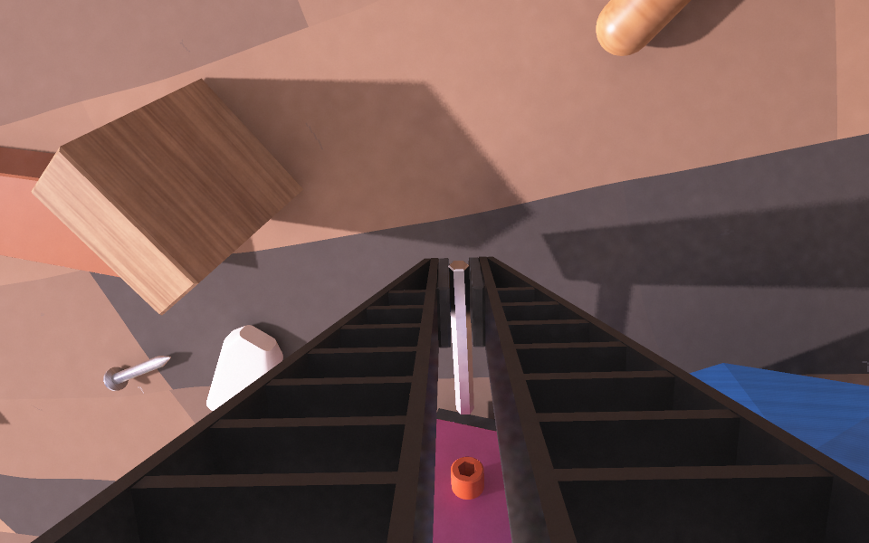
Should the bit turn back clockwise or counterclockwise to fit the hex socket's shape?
clockwise

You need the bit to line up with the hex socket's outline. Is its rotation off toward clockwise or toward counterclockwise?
It's off toward counterclockwise.

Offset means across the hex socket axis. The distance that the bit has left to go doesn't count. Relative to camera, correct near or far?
Near
